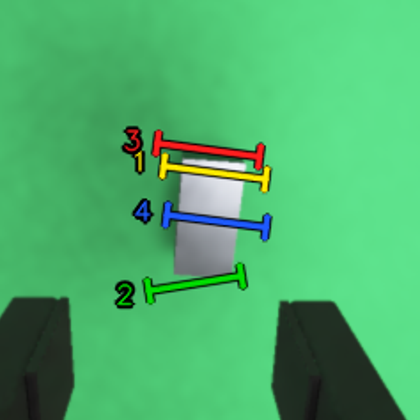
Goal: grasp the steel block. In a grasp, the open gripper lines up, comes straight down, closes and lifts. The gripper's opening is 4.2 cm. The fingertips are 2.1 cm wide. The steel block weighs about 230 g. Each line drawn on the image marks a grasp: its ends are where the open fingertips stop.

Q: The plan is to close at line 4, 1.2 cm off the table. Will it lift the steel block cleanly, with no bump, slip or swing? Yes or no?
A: Yes
